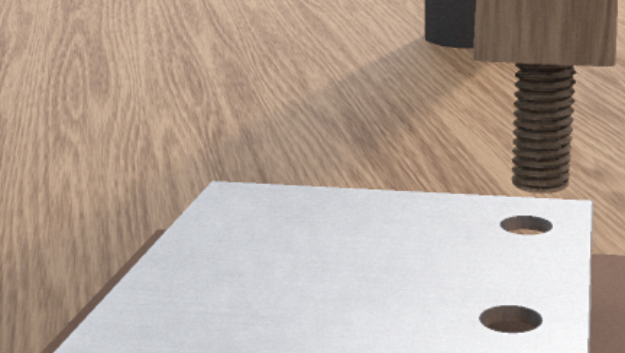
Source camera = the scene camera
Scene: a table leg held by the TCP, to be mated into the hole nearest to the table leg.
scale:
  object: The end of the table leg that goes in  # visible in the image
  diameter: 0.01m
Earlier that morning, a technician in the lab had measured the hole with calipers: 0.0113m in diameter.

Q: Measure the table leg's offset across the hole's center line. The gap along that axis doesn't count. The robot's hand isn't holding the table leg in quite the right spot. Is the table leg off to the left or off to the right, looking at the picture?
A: It's off to the right.

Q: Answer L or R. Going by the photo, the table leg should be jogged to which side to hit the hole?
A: L

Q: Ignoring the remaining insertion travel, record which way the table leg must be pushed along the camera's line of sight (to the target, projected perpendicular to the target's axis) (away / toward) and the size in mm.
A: Toward, 1 mm

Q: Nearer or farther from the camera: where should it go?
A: nearer

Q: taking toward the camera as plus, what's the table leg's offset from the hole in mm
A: -1 mm
